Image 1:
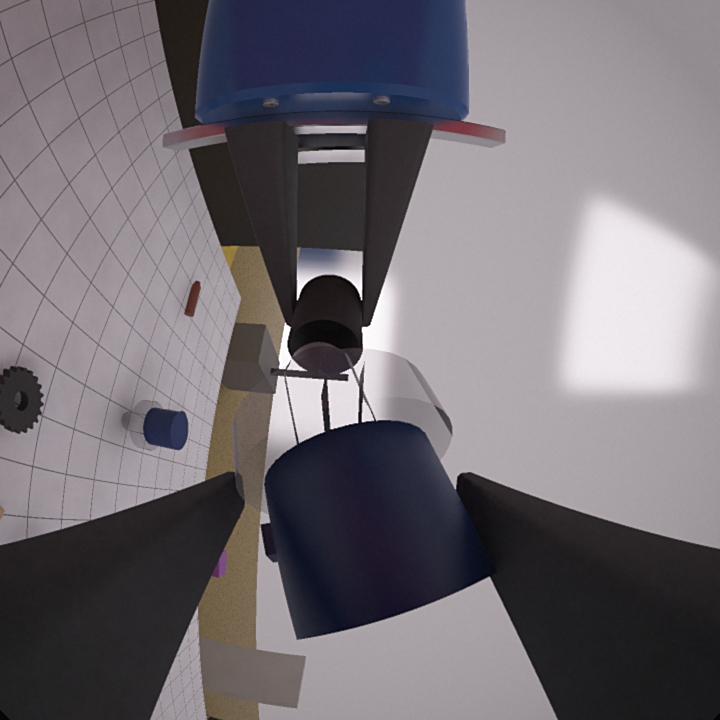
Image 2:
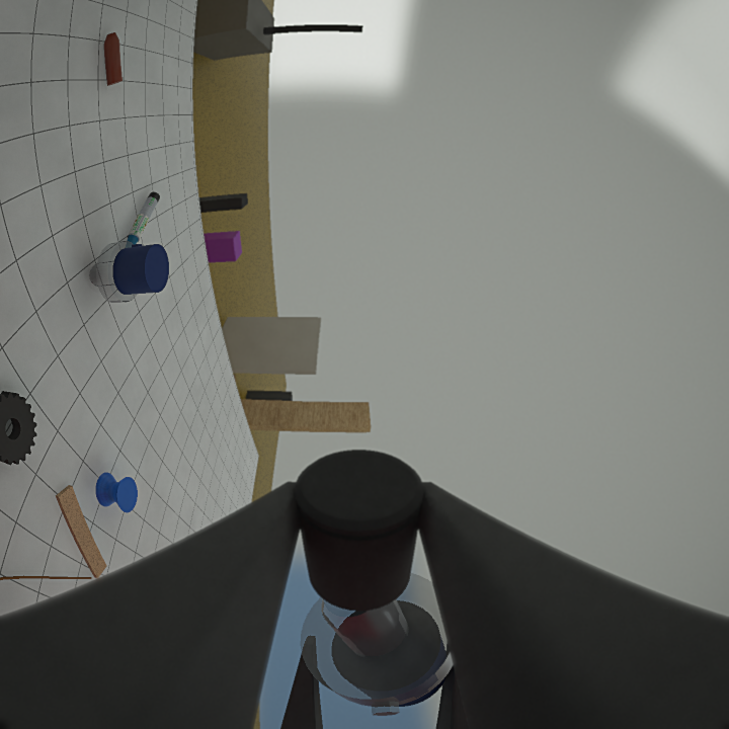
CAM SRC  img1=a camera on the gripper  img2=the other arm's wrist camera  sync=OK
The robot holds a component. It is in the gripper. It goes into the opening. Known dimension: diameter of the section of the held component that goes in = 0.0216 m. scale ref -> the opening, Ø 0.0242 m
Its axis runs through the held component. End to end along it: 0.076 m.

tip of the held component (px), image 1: (315, 362)
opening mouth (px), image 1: (324, 348)
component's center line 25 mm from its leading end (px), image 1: (333, 423)
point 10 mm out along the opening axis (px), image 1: (322, 367)
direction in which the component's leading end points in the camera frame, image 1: [-0.29, -0.62, 0.72]
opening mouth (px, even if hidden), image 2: (359, 570)
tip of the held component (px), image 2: (351, 593)
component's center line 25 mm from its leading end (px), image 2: (373, 627)
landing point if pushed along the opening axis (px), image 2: (350, 575)
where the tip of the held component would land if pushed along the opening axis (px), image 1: (317, 344)
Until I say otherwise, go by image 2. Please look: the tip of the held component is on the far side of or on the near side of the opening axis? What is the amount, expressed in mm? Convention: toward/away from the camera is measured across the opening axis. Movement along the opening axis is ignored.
1.7 mm to the near side
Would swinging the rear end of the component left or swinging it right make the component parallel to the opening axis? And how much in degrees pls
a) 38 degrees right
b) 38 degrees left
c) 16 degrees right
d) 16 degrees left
d
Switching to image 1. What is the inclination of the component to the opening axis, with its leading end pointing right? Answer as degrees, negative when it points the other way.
-16
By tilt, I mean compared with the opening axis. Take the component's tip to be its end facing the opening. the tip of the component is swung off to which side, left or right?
left
